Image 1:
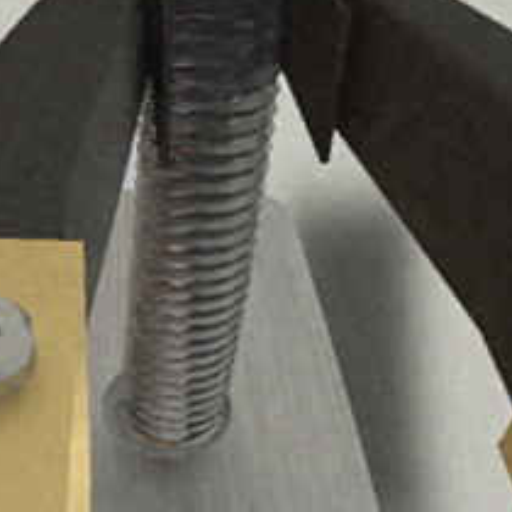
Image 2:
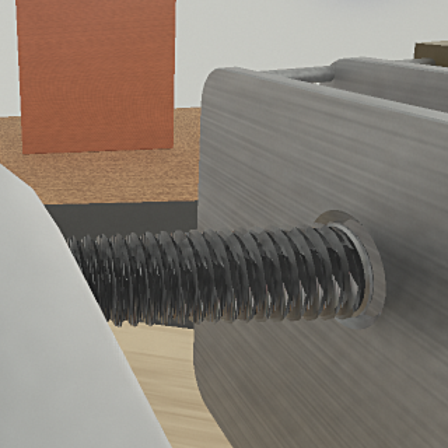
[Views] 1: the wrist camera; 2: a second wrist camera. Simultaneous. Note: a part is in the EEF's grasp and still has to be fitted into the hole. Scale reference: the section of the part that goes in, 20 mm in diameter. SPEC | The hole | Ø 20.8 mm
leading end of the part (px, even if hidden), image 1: x=171, y=411
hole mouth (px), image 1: x=166, y=406
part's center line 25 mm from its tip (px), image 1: x=183, y=321
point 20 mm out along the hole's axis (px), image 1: x=176, y=341
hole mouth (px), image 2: x=342, y=268
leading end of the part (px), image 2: x=345, y=269
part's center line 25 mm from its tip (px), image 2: x=221, y=275
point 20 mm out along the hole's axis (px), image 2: x=247, y=275
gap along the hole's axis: 0.7 mm
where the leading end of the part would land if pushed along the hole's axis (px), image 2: x=348, y=269
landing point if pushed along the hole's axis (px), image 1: x=171, y=413

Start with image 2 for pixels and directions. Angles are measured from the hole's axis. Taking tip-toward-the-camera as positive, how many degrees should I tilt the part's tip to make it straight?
-3 degrees

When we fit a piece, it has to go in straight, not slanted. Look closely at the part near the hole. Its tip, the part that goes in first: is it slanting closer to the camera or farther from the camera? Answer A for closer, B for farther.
A

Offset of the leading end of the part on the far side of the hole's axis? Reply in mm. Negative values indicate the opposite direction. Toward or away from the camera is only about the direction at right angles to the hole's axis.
-1.9

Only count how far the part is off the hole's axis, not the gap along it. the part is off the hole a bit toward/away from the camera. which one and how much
toward, 1.9 mm

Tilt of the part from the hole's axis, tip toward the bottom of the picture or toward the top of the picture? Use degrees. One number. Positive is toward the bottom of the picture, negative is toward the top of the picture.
1
